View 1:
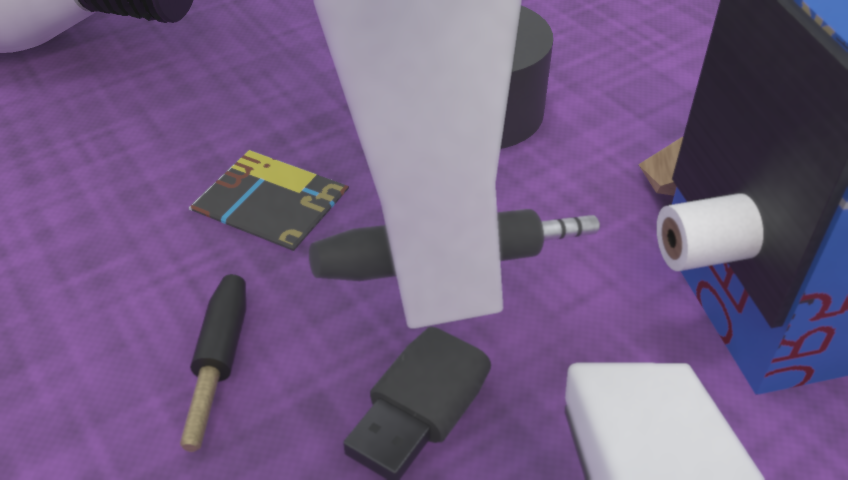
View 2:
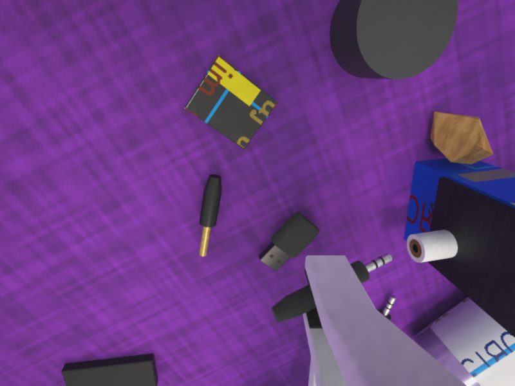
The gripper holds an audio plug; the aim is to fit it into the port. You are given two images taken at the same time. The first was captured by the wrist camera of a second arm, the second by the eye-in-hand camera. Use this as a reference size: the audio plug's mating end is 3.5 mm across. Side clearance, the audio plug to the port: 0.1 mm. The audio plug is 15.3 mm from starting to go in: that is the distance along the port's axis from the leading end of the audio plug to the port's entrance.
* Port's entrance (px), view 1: (671, 238)
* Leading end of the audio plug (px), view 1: (595, 224)
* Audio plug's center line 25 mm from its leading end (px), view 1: (476, 239)
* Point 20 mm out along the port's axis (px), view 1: (571, 256)
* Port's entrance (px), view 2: (415, 248)
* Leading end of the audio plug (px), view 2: (389, 256)
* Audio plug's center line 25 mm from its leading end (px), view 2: (339, 281)
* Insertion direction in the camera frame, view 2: [0.99, -0.12, 0.11]
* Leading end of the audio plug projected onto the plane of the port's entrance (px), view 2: (423, 251)
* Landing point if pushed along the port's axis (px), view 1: (672, 211)
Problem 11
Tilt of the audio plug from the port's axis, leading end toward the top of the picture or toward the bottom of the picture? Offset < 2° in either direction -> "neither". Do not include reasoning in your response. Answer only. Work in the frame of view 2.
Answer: Up
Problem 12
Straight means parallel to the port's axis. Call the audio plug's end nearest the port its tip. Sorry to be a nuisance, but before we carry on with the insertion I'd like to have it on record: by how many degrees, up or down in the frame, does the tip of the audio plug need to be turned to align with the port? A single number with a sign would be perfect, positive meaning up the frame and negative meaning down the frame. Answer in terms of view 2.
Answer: -15°
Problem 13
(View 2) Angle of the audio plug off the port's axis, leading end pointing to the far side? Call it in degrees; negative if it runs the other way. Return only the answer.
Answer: 4
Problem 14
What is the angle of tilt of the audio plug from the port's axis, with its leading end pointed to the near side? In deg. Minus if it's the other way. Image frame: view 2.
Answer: -4
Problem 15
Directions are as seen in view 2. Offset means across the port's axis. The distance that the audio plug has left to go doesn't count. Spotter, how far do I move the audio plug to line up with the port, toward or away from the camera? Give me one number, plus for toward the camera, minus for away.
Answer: -5.3 mm
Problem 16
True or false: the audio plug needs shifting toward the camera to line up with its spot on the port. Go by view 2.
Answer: False
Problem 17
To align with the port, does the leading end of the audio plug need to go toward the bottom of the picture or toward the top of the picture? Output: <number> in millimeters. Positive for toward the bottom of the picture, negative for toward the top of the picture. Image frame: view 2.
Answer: -1.6
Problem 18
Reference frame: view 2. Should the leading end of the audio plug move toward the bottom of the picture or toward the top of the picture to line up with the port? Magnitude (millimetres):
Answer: Up, 1.6 mm
